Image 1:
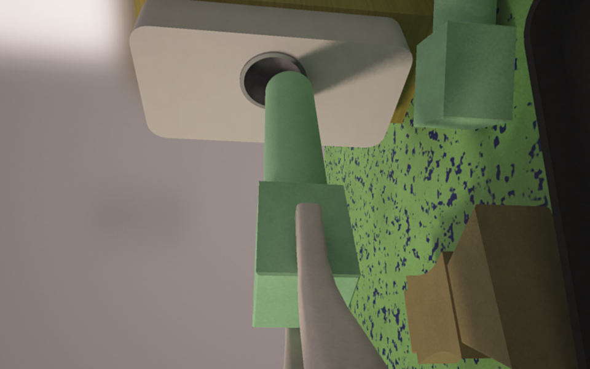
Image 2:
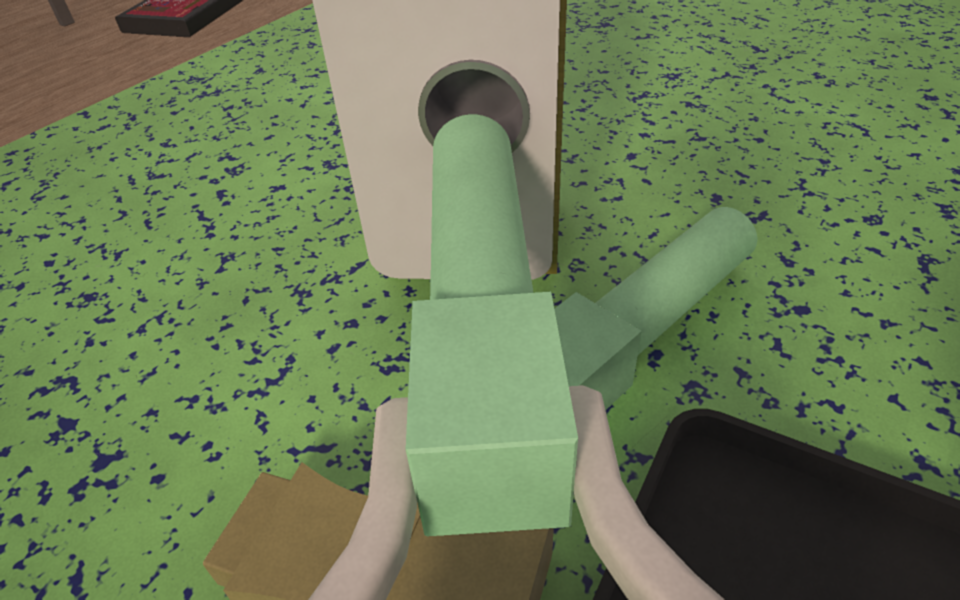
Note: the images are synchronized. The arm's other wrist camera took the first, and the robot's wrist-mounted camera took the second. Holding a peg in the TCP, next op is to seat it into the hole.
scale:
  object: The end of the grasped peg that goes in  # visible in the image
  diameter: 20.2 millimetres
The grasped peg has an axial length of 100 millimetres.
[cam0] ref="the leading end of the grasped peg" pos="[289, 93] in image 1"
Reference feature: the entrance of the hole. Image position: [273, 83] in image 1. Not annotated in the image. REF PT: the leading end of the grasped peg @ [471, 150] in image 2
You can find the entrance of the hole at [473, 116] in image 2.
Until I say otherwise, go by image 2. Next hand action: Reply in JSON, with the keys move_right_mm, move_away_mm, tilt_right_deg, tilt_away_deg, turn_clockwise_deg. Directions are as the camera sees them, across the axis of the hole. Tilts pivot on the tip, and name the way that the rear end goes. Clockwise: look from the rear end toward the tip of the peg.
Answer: {"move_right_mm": -1.1, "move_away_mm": -6.5, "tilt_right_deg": -7, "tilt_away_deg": 3, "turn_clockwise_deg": 0}
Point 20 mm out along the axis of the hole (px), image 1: [274, 113]
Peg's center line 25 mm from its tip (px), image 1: [291, 126]
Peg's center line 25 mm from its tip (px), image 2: [475, 205]
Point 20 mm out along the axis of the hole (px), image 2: [465, 157]
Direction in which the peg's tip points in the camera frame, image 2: [-0.04, -0.67, 0.74]
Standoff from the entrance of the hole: 6 mm
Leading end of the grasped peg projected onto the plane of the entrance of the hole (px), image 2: [473, 139]
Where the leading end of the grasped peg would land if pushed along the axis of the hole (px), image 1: [288, 84]
